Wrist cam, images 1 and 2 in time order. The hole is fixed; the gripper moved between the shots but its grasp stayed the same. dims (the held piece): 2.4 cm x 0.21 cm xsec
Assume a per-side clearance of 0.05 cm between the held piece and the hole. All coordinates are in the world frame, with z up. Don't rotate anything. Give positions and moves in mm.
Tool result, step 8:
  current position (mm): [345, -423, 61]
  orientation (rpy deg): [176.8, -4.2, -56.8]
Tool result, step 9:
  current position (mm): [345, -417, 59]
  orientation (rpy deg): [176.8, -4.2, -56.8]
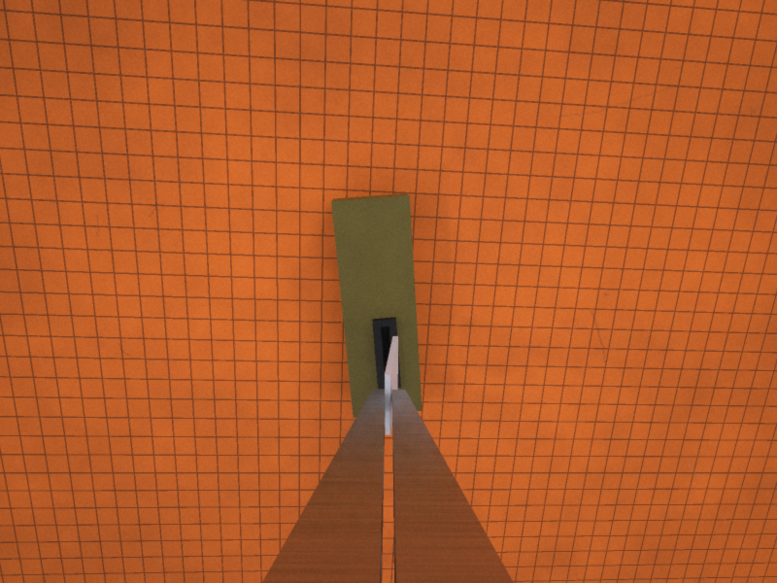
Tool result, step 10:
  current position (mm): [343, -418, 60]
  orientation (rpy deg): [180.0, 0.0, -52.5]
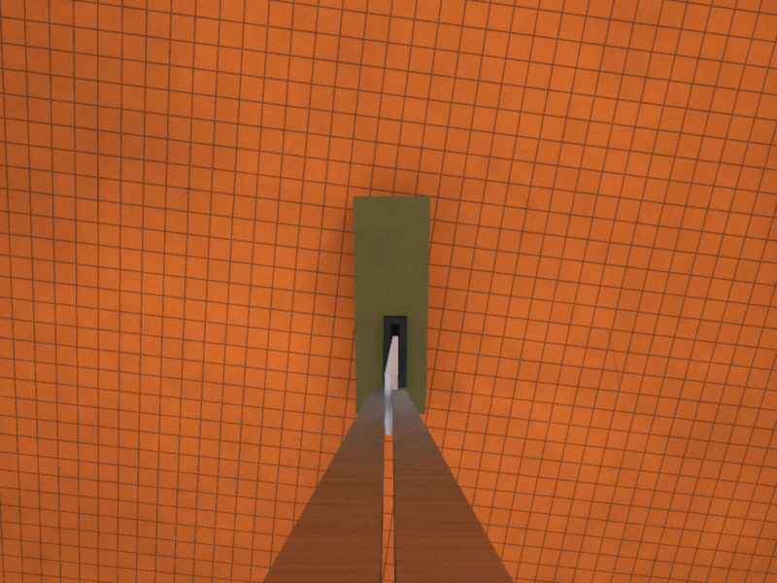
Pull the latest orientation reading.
[180.0, 0.0, -52.5]

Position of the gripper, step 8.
[345, -423, 61]

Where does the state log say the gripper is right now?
[343, -418, 60]
